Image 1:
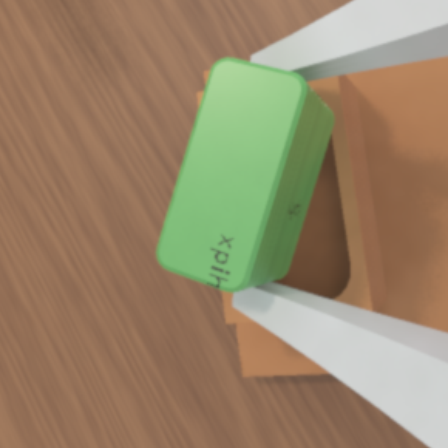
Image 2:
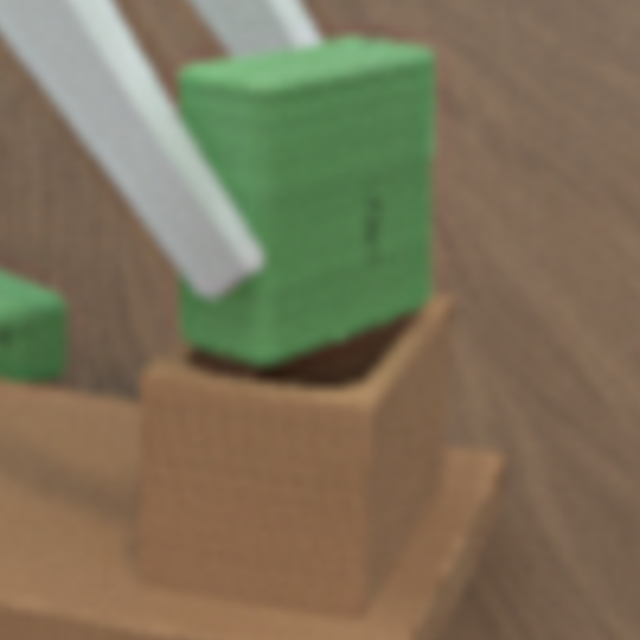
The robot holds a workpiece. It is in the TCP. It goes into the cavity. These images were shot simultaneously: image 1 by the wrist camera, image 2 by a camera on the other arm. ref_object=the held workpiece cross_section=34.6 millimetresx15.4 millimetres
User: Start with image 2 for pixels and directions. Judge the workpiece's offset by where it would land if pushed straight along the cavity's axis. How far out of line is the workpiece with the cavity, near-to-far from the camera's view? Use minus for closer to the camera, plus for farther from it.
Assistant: -2.3 mm
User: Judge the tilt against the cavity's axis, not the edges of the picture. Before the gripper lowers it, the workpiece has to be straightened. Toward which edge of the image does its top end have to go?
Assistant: Right
